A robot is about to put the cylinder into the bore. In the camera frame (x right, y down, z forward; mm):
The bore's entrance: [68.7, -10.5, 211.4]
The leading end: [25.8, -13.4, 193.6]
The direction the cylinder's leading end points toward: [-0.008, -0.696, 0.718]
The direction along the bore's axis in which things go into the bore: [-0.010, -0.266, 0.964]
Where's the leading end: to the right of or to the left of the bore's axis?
Left
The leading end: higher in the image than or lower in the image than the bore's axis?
Higher
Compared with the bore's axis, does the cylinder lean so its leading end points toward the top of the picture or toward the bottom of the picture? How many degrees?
Up, 29°
